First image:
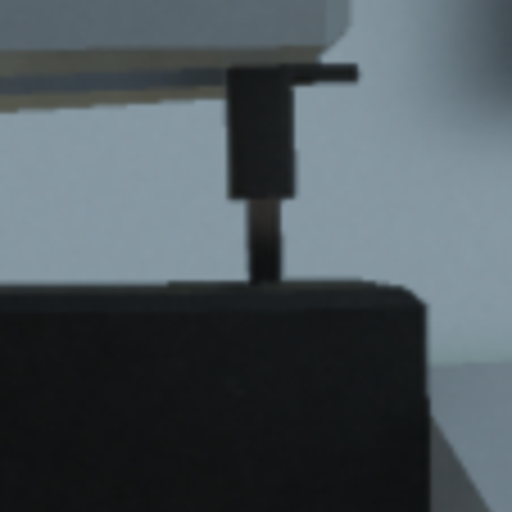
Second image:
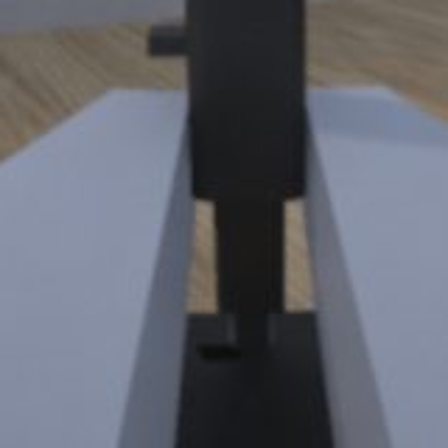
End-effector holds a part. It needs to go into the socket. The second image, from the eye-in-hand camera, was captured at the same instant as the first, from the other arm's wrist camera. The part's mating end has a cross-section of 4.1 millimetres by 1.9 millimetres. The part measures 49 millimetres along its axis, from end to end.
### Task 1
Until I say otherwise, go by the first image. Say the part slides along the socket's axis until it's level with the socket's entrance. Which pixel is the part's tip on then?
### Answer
(264, 284)

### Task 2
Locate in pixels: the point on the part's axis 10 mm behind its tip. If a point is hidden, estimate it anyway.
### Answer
(258, 109)

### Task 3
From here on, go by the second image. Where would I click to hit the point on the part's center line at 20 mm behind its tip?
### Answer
(248, 153)

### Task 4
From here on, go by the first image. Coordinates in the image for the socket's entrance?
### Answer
(241, 283)

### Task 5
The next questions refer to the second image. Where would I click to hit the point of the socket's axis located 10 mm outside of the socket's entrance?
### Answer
(218, 261)

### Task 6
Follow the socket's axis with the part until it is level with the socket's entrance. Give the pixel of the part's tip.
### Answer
(251, 345)

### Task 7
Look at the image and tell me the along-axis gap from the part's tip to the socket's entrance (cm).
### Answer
0.02

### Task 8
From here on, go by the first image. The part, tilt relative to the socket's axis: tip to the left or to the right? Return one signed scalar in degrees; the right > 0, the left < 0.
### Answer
1

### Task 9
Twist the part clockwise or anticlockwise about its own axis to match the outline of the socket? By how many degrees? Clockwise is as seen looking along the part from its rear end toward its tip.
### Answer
0 degrees

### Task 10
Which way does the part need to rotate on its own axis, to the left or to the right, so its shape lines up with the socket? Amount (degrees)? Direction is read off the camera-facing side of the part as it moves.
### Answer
0 degrees

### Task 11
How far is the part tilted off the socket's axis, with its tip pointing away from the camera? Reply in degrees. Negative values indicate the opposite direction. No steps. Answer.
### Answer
0

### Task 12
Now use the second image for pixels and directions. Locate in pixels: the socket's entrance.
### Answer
(221, 352)

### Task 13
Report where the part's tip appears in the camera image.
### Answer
(251, 344)

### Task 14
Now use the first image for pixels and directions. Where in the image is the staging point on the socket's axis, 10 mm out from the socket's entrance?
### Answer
(238, 116)

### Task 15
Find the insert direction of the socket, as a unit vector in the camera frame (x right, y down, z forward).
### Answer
[0.01, 0.97, -0.23]

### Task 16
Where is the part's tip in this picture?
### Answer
(264, 281)

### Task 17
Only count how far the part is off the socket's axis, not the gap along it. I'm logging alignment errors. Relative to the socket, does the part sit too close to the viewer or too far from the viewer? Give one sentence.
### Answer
It sits too close to the viewer.

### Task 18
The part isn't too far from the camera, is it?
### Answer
No, it isn't.
